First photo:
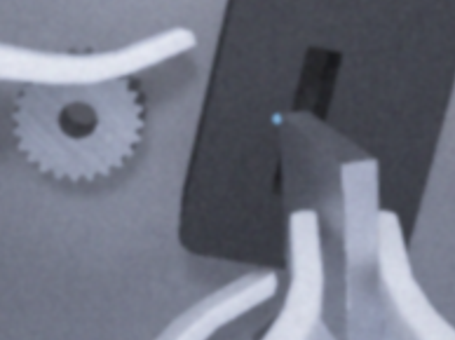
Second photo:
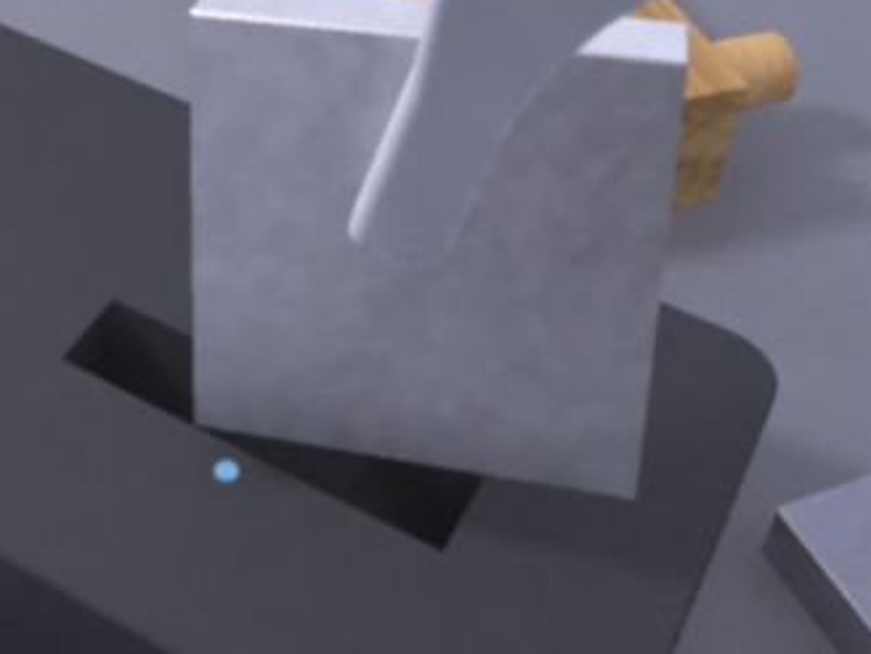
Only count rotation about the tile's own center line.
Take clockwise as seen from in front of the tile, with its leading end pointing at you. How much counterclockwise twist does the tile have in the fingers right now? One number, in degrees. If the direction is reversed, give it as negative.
-2.5
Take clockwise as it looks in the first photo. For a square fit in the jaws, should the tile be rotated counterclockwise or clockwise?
Clockwise
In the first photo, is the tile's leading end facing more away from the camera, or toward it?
Away
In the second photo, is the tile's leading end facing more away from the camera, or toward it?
Away
